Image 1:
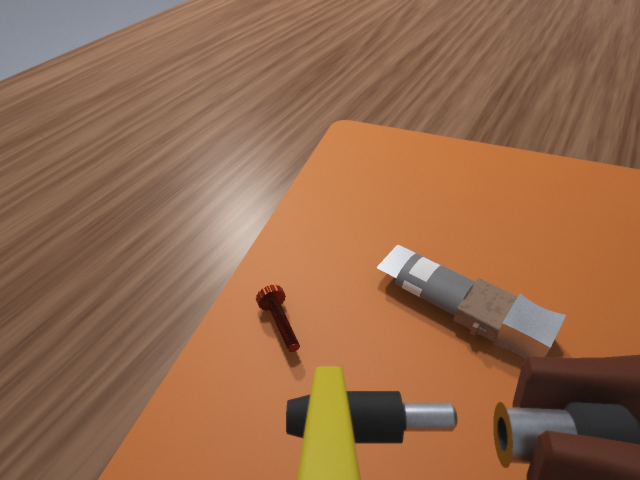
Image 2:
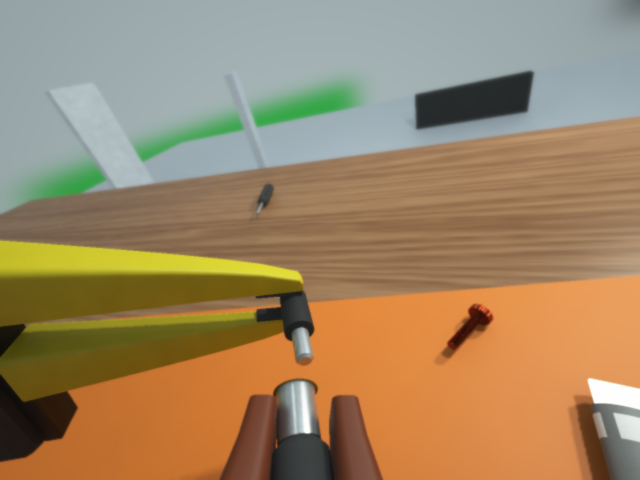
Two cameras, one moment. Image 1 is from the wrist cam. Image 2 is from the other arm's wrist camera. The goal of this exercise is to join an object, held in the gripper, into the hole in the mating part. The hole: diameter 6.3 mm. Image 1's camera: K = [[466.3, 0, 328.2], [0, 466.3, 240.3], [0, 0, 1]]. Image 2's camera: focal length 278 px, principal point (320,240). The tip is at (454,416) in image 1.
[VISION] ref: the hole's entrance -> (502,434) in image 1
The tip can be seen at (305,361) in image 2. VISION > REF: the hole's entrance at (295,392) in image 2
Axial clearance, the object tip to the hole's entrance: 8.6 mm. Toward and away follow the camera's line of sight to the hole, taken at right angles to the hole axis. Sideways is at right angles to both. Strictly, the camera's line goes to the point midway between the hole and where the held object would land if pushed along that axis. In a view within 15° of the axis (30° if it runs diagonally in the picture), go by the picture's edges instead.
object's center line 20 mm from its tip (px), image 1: (355,416)
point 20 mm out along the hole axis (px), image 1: (398,428)
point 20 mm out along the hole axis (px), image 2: (290,331)
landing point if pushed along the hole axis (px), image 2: (308,390)
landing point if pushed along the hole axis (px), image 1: (498,419)
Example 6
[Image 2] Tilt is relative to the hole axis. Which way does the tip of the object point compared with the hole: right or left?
Right
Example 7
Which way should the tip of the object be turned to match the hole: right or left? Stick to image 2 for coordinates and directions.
Left
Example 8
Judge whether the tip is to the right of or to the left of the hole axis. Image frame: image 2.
right
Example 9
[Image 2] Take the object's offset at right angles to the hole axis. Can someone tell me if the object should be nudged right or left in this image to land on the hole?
It should be nudged left.
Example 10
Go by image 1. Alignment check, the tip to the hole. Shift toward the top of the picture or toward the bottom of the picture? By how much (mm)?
2.7 mm down
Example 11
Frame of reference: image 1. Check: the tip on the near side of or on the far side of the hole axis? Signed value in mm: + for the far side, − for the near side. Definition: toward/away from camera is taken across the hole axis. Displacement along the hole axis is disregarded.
+2.1
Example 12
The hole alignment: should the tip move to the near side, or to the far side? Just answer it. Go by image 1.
near side
